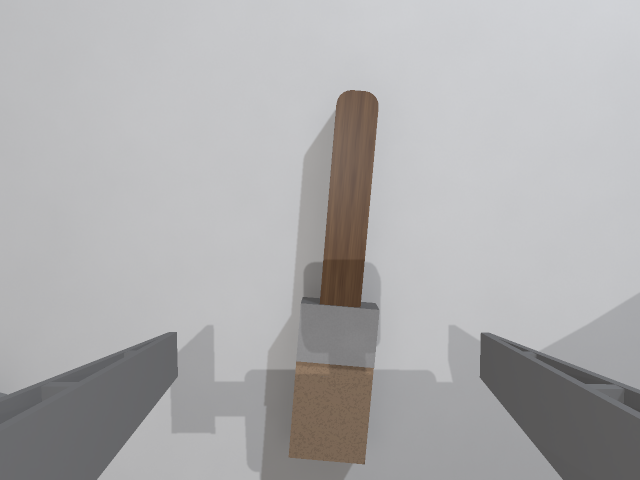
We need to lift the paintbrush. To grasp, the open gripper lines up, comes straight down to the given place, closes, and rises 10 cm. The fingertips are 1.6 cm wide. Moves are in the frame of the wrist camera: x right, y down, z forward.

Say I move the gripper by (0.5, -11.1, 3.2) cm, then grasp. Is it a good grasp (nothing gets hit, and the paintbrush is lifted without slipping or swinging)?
No.
